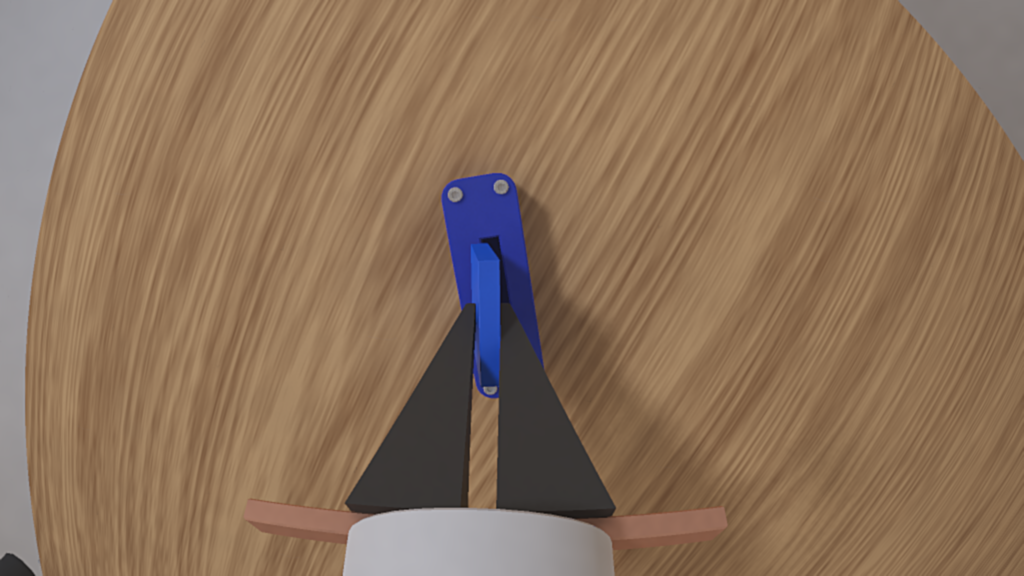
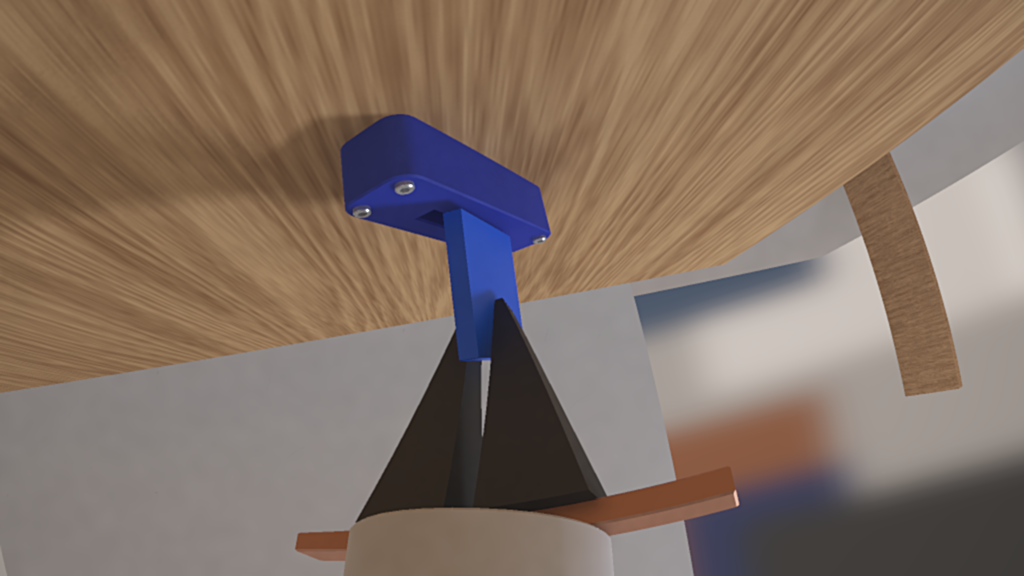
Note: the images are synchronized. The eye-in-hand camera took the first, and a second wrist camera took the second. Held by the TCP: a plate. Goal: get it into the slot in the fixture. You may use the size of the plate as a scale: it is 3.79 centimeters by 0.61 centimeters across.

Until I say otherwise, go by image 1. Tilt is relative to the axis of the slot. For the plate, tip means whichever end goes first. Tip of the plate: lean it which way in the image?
Right
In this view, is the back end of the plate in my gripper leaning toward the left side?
No
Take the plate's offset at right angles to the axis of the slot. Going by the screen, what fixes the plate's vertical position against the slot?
Bring it higher
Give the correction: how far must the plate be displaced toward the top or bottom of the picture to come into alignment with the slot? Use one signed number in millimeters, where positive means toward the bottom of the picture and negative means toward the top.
-1.7 mm
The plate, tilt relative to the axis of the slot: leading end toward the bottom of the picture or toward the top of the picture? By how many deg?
down, 1.3°
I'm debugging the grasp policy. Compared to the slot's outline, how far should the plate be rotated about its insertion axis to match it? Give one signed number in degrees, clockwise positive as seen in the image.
-8.9°
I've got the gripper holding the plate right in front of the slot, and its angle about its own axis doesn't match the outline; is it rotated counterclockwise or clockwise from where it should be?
It's rotated 8.9° clockwise from where it should be.
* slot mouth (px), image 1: [498, 288]
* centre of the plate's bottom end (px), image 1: [479, 294]
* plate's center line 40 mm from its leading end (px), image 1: [488, 322]
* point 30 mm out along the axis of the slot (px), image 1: [499, 309]
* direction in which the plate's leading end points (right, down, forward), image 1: [-0.13, -0.20, 0.97]
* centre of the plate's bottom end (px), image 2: [479, 225]
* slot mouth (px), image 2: [462, 227]
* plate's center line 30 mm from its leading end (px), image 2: [490, 316]
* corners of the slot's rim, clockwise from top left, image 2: [417, 218], [433, 210], [501, 234], [486, 240]
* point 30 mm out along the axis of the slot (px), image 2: [479, 313]
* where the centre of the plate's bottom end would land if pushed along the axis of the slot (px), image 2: [478, 219]
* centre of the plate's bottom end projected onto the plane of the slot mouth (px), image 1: [480, 292]
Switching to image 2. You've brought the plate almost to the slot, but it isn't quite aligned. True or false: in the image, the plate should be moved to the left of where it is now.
True
